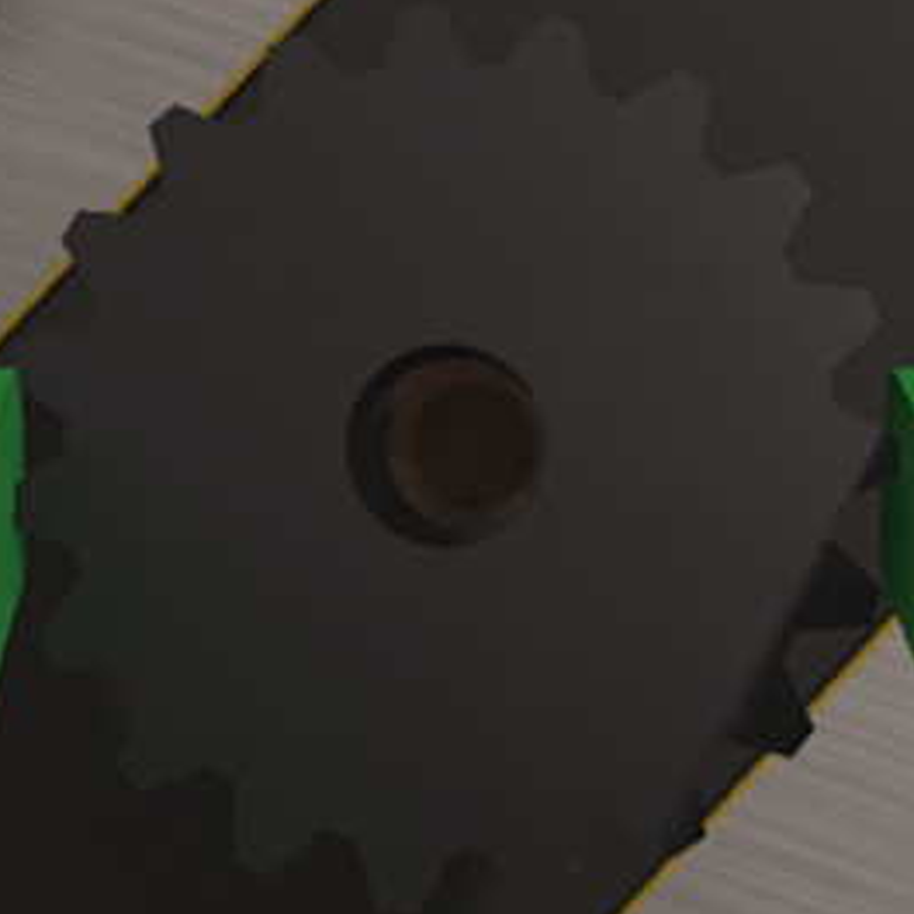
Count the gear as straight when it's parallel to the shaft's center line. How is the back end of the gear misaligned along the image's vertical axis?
Tilted up

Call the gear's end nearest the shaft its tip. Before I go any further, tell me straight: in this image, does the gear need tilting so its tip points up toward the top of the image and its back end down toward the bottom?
Yes
